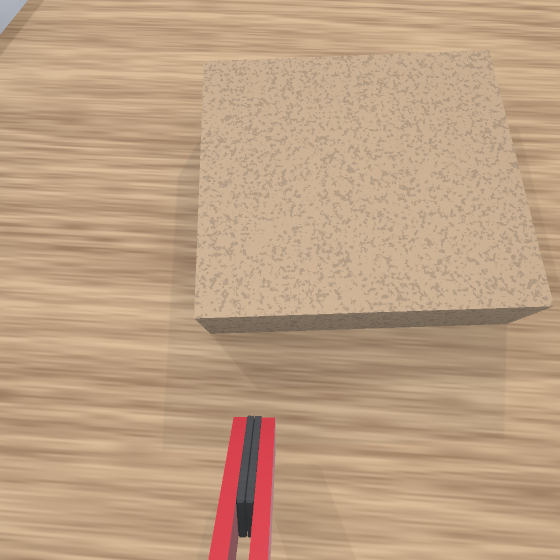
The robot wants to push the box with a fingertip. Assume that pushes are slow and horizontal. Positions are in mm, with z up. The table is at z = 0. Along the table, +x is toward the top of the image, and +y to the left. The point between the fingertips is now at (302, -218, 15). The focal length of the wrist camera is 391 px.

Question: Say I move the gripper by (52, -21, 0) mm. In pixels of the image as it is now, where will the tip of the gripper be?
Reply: (317, 275)

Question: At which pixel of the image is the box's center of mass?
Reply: (352, 189)

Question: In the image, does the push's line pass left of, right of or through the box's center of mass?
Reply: Through it

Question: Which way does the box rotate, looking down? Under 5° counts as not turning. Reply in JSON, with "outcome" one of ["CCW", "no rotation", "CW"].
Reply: {"outcome": "no rotation"}

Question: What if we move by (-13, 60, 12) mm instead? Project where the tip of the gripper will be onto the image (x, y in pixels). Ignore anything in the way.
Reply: (34, 483)

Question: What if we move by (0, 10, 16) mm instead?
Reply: (214, 435)
